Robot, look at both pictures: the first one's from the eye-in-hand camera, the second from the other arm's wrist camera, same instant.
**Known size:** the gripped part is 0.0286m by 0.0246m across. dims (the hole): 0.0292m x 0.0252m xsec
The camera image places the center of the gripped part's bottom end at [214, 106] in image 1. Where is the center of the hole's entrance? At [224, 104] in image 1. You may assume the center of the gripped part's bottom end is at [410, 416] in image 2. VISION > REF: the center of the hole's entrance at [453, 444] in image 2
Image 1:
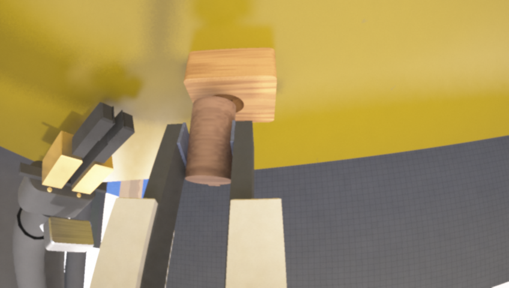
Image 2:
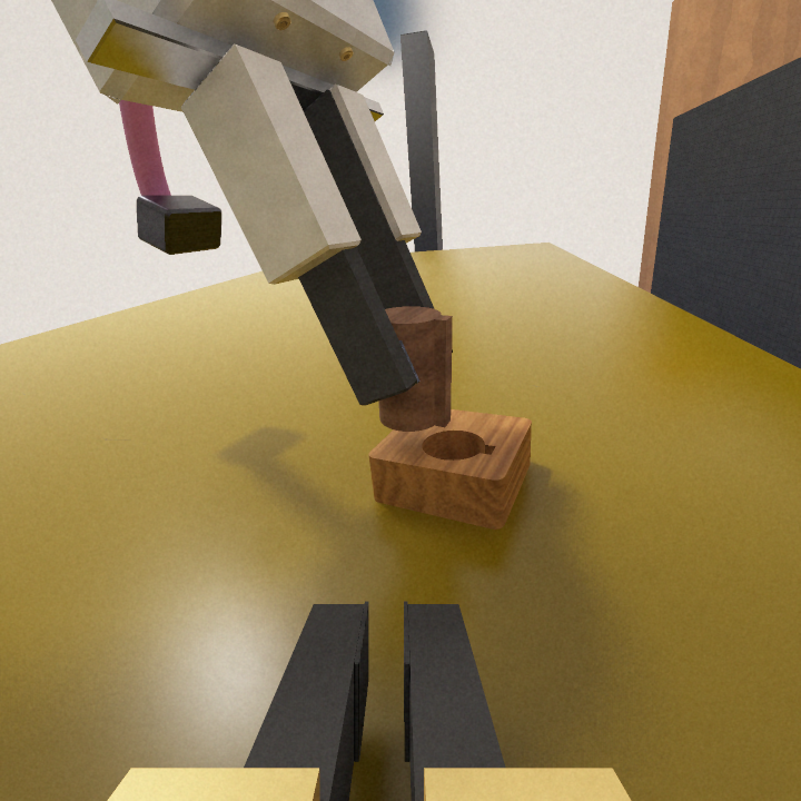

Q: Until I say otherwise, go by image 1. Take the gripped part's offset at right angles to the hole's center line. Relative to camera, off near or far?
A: Near

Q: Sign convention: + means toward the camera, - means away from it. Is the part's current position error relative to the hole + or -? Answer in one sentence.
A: The error is +.

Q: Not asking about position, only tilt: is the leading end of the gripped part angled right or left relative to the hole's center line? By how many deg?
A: 1° right

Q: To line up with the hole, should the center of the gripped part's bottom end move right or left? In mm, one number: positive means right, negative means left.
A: 6.0

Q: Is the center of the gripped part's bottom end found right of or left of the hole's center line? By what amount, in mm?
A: 6.0 mm left

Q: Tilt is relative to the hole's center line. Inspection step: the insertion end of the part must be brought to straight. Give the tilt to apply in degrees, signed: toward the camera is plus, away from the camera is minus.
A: -4°

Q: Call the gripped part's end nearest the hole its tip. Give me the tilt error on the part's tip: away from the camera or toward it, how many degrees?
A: Toward the camera, 4°
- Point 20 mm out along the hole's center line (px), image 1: [222, 133]
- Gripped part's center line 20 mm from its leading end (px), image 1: [211, 140]
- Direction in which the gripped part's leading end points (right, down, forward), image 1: [0.02, -0.95, 0.32]
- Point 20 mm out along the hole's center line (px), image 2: [451, 398]
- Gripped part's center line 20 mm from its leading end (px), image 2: [408, 370]
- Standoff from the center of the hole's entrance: 11.4 mm
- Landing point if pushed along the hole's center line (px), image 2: [412, 441]
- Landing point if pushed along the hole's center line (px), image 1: [215, 90]

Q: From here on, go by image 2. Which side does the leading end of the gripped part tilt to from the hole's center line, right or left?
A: Left
